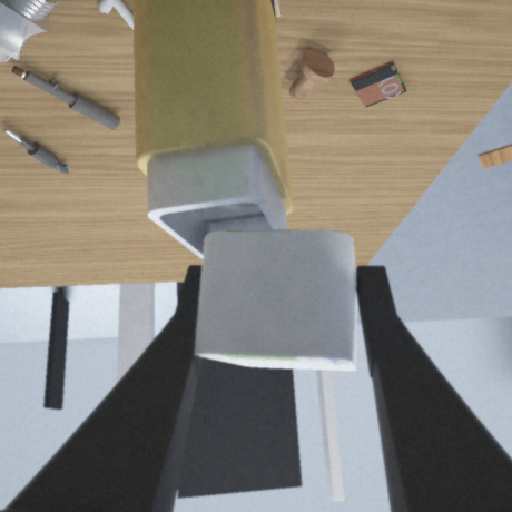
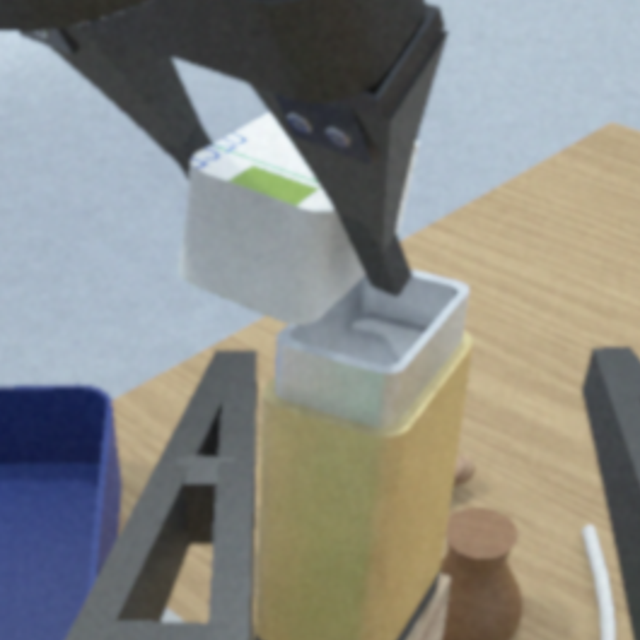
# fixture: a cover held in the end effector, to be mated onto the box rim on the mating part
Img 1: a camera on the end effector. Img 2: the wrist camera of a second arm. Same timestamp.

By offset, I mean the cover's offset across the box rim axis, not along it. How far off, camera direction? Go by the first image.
12.1 mm too close to the camera.
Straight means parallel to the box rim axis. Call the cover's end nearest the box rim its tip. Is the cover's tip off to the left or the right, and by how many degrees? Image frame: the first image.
The right, 8°
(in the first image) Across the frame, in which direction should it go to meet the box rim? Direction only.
left
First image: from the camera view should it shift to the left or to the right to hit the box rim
to the left
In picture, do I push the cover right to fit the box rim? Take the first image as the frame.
No
